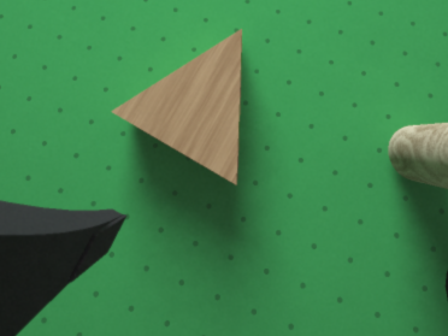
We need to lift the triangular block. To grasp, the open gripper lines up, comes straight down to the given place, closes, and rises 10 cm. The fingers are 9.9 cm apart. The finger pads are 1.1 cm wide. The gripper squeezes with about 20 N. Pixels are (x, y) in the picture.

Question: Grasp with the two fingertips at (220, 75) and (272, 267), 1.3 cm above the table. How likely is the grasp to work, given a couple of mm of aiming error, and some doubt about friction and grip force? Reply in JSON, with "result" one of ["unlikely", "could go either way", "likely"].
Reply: {"result": "unlikely"}
